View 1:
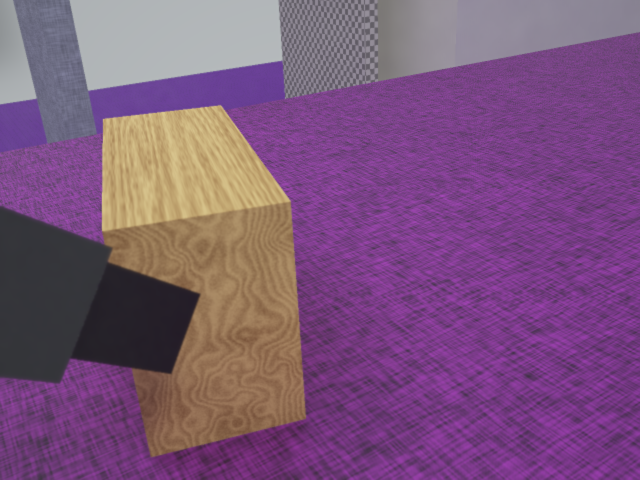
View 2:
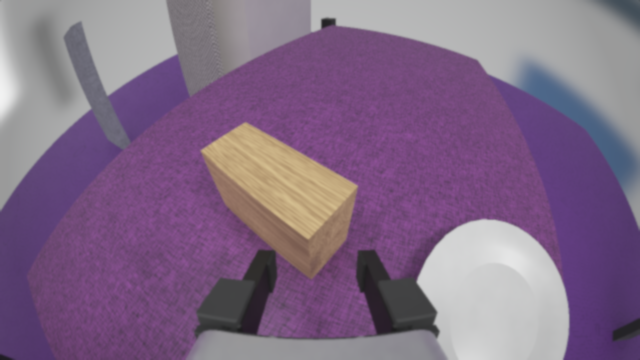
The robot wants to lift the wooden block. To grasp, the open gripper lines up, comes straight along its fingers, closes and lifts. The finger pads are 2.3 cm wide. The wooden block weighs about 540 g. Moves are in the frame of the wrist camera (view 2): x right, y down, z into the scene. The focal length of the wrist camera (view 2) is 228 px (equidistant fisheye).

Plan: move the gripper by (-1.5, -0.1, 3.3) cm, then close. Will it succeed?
No
